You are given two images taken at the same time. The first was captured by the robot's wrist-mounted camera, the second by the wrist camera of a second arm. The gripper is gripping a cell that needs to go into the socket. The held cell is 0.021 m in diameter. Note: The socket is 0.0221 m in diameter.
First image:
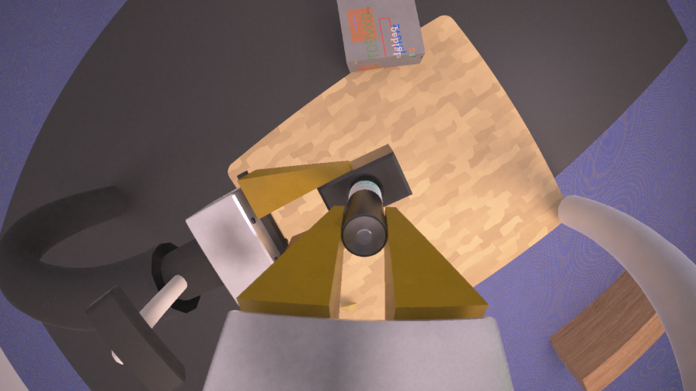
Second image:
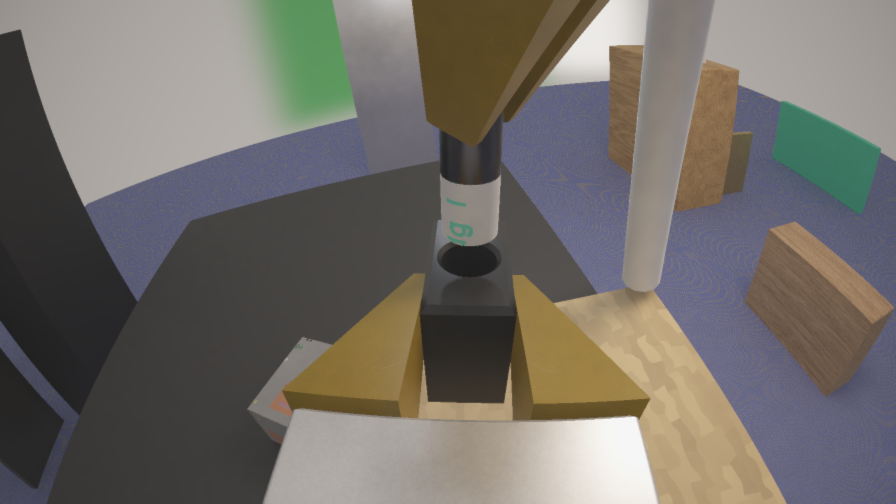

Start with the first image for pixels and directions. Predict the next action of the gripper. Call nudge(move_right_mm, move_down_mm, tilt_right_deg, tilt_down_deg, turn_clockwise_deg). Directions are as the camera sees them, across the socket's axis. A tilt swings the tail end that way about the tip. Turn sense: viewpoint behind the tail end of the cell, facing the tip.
nudge(0.0, 0.0, 0, 0, 0)

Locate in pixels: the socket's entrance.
[365, 191]

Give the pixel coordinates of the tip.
[365, 196]

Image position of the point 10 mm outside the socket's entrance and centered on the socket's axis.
[365, 195]

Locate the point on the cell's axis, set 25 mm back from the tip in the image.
[365, 207]

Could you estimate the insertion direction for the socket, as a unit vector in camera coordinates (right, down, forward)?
[0.05, -0.28, 0.96]

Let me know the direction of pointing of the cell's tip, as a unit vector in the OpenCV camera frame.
[0.05, -0.28, 0.96]

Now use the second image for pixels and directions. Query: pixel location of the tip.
[469, 230]

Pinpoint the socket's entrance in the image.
[469, 256]

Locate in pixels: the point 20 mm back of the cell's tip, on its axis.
[470, 182]

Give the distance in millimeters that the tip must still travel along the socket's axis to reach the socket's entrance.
12.1 mm

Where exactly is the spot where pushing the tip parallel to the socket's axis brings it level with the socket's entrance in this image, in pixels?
[469, 256]

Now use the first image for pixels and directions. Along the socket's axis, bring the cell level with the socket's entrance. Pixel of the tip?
[365, 191]
